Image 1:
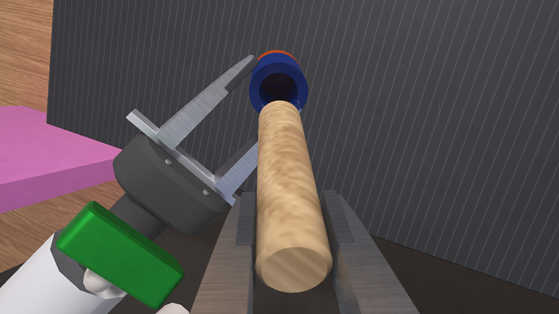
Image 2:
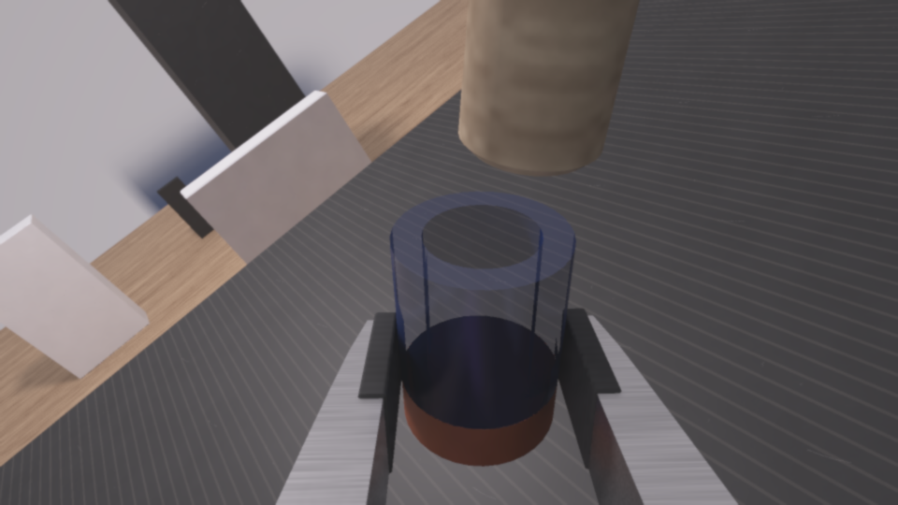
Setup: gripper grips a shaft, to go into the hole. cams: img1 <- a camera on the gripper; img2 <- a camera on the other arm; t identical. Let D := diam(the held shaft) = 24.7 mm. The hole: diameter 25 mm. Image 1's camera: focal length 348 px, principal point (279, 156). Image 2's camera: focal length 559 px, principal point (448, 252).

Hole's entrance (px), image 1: (278, 92)
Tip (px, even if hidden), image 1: (279, 118)
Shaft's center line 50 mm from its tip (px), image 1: (283, 163)
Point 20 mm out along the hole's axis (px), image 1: (279, 101)
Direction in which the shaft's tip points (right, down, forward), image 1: [-0.04, -0.51, 0.86]
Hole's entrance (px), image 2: (482, 234)
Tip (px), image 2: (528, 147)
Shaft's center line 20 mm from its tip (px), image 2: (547, 27)
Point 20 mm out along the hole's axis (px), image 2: (484, 142)
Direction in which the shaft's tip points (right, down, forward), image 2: [-0.06, 0.80, 0.60]
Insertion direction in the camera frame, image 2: [0.01, 0.83, 0.55]
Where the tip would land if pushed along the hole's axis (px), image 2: (521, 252)
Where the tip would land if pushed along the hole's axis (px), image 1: (278, 107)
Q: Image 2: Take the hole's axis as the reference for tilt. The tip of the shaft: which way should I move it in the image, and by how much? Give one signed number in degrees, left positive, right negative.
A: -5°
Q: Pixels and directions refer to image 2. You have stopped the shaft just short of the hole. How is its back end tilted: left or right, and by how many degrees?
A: Right, 5°
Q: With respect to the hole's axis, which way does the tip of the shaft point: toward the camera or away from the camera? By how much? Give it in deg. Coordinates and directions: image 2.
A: Away, 3°
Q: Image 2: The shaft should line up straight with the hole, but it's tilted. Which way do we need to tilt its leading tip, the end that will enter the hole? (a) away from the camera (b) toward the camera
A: b
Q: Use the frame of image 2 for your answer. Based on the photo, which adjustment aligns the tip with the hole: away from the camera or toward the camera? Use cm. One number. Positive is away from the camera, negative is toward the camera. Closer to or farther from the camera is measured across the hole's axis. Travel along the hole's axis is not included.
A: 0.62
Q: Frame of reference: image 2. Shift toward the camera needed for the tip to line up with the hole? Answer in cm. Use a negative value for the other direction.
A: -0.62
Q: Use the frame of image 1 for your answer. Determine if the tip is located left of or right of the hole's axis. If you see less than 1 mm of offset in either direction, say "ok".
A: Left
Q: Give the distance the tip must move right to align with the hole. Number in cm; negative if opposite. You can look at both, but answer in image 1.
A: 0.14
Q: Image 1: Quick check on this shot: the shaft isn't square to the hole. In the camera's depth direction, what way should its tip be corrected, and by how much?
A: Away from the camera, 5°
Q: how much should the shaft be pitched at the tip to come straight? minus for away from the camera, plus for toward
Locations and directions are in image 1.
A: -5°
